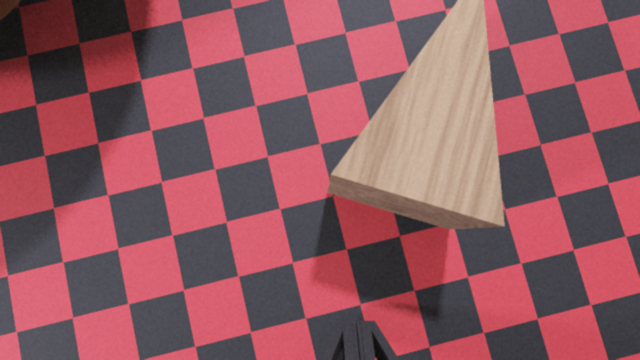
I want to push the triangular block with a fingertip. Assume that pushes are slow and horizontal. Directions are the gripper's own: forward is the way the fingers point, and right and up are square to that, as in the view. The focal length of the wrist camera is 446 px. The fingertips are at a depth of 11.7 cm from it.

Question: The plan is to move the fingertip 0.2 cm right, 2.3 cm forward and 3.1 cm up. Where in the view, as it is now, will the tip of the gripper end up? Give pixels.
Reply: [360, 182]

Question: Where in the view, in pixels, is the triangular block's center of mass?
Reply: [418, 139]

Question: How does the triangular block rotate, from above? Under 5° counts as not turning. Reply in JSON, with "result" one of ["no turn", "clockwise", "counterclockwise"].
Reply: {"result": "clockwise"}

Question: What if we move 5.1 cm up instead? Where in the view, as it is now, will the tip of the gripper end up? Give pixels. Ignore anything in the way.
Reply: [365, 154]

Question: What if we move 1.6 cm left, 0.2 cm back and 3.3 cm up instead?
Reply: [290, 229]
